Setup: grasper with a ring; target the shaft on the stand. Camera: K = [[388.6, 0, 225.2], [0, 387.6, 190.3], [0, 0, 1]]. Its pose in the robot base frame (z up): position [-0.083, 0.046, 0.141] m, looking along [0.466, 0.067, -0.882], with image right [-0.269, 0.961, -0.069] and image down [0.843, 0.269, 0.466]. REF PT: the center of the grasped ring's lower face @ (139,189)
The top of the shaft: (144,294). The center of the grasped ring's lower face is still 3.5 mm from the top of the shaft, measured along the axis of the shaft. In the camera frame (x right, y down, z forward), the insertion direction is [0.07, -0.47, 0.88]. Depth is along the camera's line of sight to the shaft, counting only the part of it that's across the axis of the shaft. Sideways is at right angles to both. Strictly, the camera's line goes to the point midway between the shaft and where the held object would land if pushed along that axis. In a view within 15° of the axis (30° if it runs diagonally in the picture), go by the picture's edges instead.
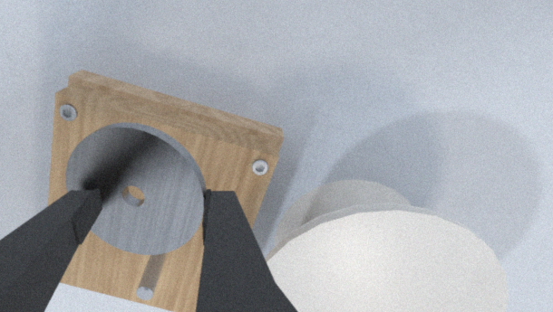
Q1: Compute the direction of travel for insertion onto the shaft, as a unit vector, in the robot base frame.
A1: [0.00, 0.00, -1.00]
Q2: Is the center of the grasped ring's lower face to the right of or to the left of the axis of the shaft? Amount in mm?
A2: 14.6 mm left
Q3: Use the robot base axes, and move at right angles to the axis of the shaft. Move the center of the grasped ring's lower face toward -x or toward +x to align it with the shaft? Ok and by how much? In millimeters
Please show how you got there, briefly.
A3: Move to the right ≈ 14.6 mm, along [0.15, 0.99, 0.00]
Move away from the viewer ≈ 40.9 mm, along [0.99, -0.15, 0.00]
x: 14.6 × 0.15 + 40.9 × 0.99 = 42.7 mm
=> 42.7 mm +x
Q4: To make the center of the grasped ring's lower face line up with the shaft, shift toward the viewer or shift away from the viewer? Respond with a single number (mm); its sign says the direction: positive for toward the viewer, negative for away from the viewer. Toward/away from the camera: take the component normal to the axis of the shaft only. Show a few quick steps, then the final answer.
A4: Leading end at (139,189), shaft at (144,294)
Gap along the axis ≈ 3.5 mm
Pushed straight on, it lands at (142,183)
Its miss has a component of 101.5 px toward the viewer
Scale that way ≈ 2.48 px/mm
Offset = 101.5 / 2.48 = 40.9 mm
=> -40.9
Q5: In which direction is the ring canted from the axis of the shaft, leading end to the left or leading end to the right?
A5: right
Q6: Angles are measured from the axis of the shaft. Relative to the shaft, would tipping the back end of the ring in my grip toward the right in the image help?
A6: Yes
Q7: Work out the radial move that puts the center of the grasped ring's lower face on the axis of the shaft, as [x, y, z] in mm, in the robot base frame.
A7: [42.6, 8.1, 0.0]
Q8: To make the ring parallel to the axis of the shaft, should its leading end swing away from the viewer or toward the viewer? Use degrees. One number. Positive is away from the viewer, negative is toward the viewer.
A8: 3
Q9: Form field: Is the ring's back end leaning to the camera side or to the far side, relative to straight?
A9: The back end leans 3° to the far side.
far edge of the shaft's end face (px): (141,299)
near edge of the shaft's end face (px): (146,290)
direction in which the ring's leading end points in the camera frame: [0.18, -0.46, 0.87]
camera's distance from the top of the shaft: 14.2 cm
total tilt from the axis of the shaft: 6°
